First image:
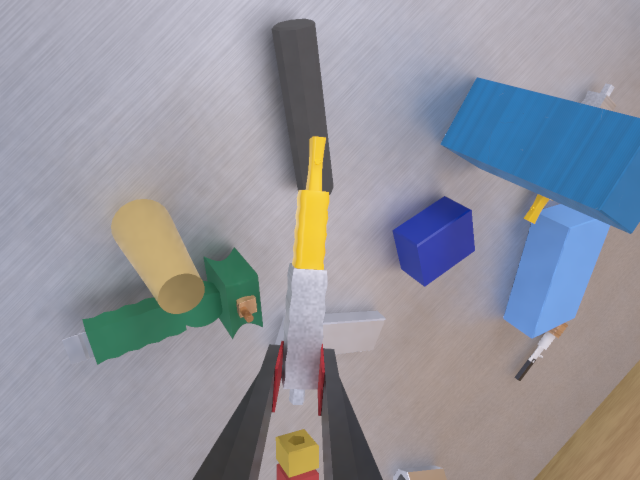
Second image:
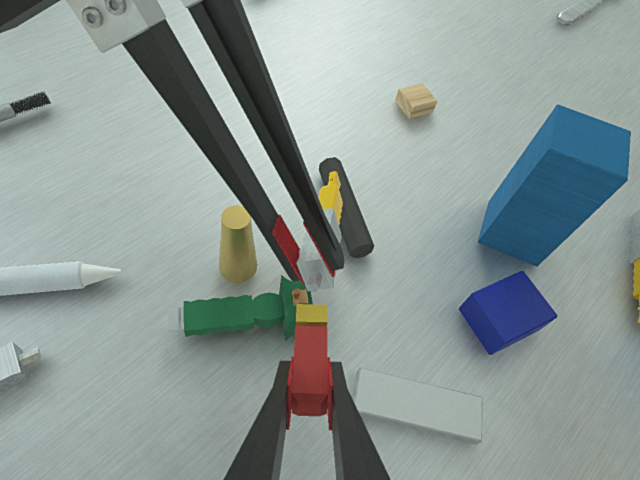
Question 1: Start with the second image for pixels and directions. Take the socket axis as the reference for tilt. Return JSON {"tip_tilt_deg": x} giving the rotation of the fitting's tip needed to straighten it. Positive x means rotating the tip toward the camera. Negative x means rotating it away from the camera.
{"tip_tilt_deg": -3}
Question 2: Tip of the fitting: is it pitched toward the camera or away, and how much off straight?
Toward, 3°
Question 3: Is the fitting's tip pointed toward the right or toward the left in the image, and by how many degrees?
Toward the left, 7°
